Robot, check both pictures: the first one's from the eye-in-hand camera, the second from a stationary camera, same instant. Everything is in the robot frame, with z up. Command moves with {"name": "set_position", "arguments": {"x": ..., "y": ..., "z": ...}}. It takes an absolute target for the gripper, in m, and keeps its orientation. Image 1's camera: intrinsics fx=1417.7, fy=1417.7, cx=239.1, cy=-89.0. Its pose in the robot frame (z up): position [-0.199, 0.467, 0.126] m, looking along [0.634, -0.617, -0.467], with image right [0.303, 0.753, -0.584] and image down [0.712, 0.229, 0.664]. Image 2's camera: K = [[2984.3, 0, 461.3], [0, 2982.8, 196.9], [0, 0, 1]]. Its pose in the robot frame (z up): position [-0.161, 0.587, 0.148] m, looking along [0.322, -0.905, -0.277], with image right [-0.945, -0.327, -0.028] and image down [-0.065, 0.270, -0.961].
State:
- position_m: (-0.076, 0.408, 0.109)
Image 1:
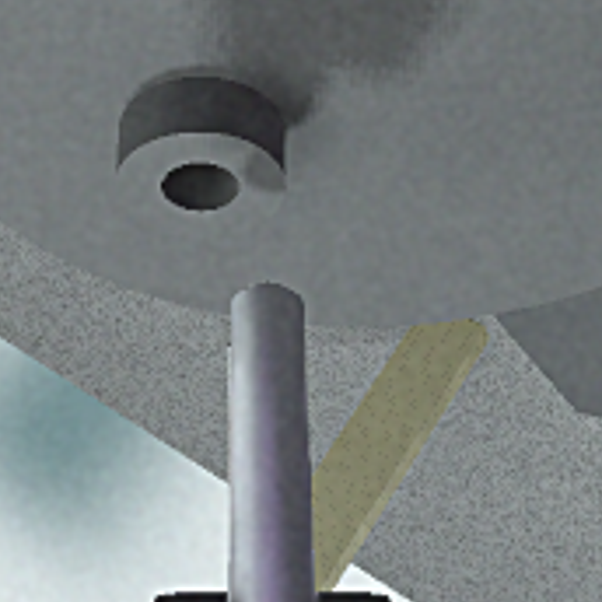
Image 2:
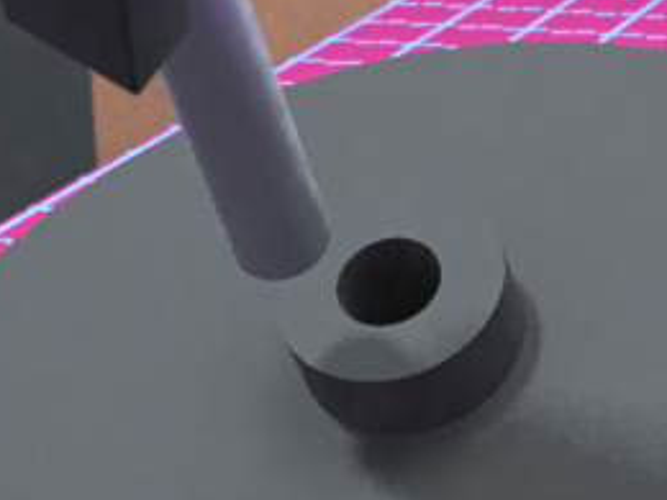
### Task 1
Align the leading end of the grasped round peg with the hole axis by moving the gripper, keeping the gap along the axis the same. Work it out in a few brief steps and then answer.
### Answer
Now at (-0.076, 0.408, 0.109)
Move by (-0.003, -0.005, 0.004)
x: -0.076 - 0.003 = -0.079
y: 0.408 - 0.005 = 0.403
z: 0.109 + 0.004 = 0.113
So: {"name": "set_position", "arguments": {"x": -0.079, "y": 0.403, "z": 0.113}}
